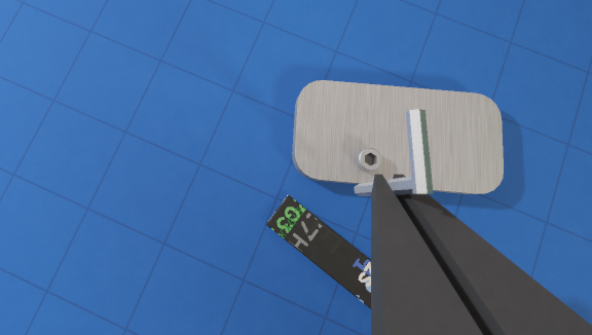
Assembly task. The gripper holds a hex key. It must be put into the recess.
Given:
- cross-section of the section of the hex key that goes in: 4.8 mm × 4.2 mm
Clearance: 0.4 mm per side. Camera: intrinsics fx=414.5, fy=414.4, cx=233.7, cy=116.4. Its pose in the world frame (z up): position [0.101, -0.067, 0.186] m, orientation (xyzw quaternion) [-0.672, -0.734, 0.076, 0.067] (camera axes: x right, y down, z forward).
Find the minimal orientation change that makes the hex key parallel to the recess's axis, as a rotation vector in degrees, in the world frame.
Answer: [0, 0, 0]

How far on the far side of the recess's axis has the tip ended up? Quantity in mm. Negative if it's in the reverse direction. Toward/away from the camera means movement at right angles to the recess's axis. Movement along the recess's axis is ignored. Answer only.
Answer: -10.4

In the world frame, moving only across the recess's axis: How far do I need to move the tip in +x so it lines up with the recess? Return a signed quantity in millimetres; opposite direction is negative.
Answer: -13.5

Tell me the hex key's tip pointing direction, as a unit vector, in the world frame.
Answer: [0.00, 0.00, -1.00]

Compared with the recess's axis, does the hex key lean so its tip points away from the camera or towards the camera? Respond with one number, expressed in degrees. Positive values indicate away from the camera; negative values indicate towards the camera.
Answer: 0

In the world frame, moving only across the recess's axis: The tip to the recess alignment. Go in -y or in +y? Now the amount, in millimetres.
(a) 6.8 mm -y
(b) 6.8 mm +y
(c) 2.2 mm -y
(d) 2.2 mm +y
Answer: b
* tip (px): (359, 190)
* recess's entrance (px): (370, 159)
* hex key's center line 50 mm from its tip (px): (413, 184)
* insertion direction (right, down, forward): [0.00, 0.20, 0.98]
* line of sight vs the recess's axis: 19°
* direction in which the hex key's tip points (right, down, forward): [0.00, 0.20, 0.98]
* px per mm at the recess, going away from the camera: 2.4
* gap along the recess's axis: 8.5 mm
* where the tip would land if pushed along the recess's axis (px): (353, 190)
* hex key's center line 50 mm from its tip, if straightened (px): (413, 184)
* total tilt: 0°
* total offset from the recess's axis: 15.1 mm
